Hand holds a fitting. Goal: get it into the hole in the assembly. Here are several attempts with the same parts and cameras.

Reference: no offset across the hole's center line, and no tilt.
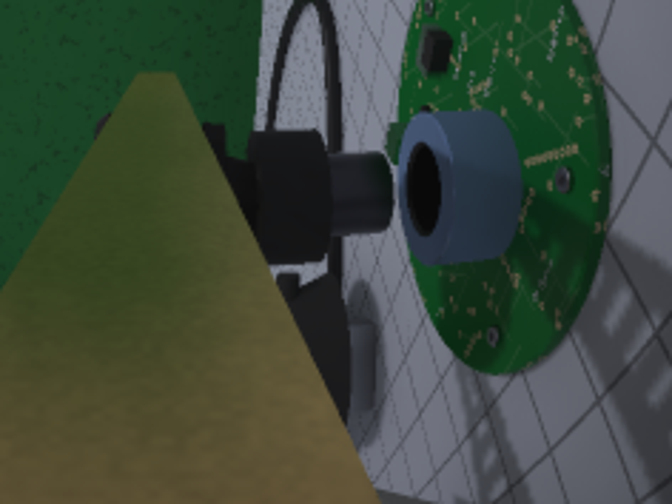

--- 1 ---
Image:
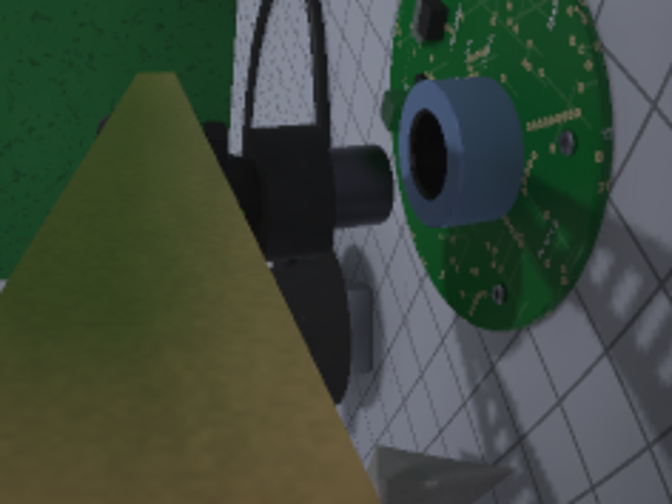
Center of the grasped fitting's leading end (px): (379, 183)
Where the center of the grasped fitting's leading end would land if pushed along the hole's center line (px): (431, 178)

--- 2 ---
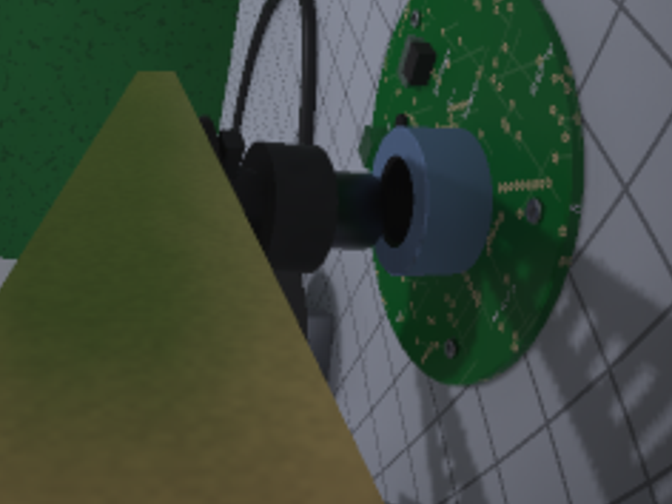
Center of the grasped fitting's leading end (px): (368, 211)
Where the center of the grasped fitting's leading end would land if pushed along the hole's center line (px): (386, 211)

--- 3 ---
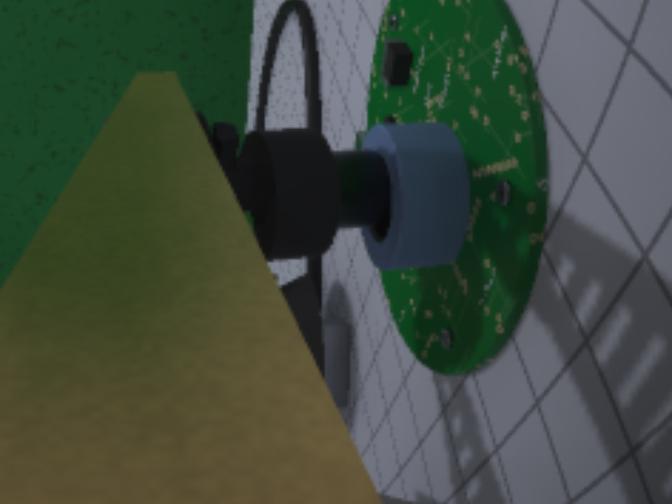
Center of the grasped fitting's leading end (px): (372, 187)
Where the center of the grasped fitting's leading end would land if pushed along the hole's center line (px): (378, 186)

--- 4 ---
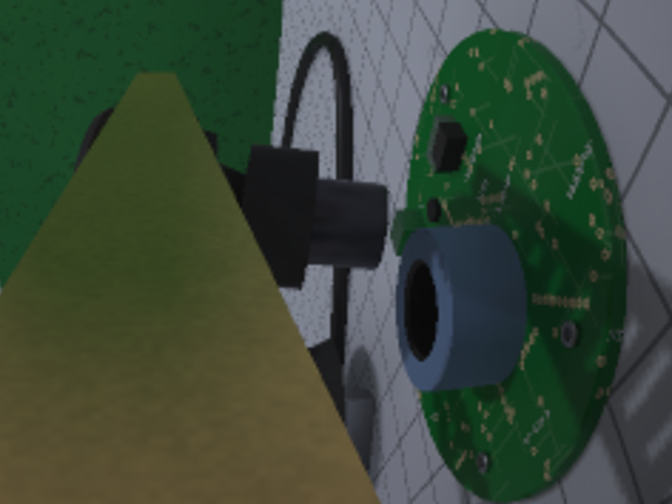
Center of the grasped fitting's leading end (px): (380, 227)
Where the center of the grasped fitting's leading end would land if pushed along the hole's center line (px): (416, 225)

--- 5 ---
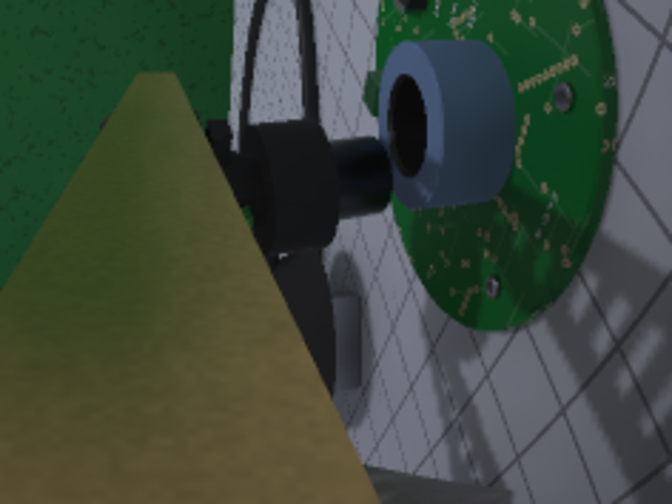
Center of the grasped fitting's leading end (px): (376, 174)
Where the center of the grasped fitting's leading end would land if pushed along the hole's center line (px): (380, 174)

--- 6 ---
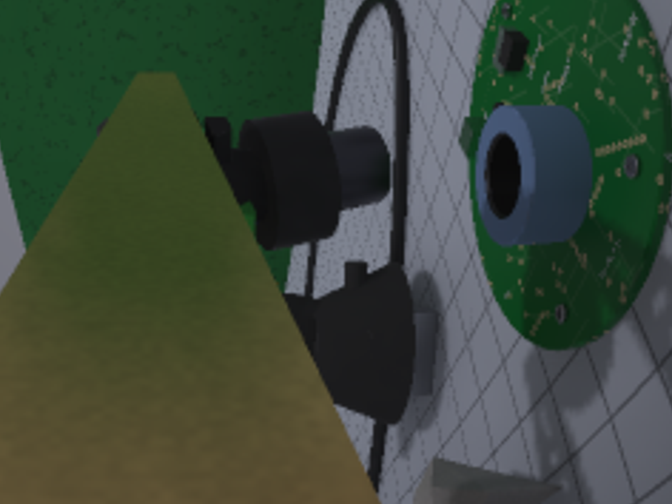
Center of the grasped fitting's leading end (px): (374, 163)
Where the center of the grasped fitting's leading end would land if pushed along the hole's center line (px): (506, 161)

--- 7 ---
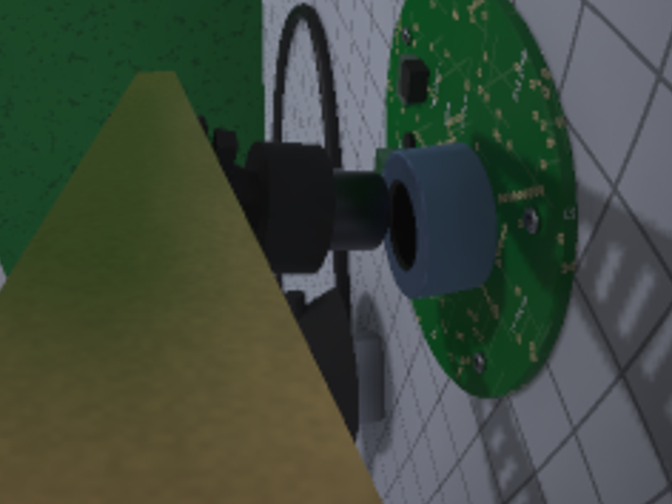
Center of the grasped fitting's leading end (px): (374, 211)
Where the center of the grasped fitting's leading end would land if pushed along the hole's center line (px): (399, 207)
